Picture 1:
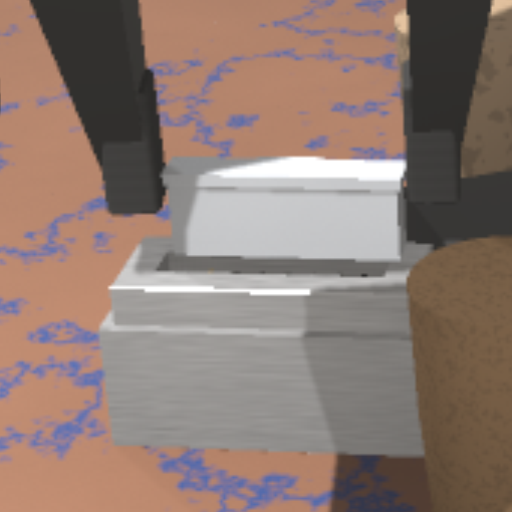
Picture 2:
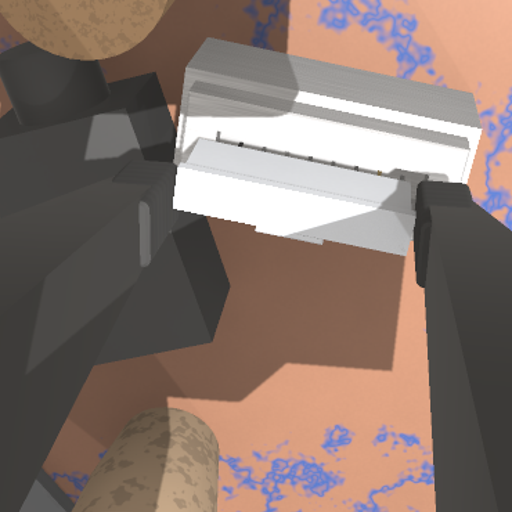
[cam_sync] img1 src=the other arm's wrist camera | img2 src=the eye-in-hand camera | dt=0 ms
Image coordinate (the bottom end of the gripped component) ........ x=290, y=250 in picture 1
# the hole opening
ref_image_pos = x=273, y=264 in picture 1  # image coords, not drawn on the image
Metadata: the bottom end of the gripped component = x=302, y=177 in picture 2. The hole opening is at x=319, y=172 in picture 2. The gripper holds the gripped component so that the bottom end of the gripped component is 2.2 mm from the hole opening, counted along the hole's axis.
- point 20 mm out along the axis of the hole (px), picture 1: x=264, y=149
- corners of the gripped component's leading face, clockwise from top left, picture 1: x=185, y=238, x=406, y=244, x=400, y=262, x=174, y=256
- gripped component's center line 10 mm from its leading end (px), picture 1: x=286, y=193
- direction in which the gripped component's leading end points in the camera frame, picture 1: [0.02, 0.91, 0.41]
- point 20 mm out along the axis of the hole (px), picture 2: x=310, y=220
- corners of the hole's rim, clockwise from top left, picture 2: x=217, y=130, x=429, y=175, x=419, y=213, x=211, y=170
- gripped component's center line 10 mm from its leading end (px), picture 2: x=296, y=201
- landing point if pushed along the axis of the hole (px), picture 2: x=303, y=172
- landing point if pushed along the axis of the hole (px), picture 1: x=291, y=262
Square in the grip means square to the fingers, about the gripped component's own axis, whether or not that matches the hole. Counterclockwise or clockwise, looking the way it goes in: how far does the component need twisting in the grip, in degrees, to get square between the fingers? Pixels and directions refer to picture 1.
counterclockwise, 8.3 degrees
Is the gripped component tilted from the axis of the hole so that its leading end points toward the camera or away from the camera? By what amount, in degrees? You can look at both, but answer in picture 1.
0.1° toward
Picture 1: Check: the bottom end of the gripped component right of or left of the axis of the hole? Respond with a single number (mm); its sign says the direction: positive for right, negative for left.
2.9
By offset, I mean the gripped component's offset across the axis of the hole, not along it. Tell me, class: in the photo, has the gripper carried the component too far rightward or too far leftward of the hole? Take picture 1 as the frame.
It has carried it too far rightward.
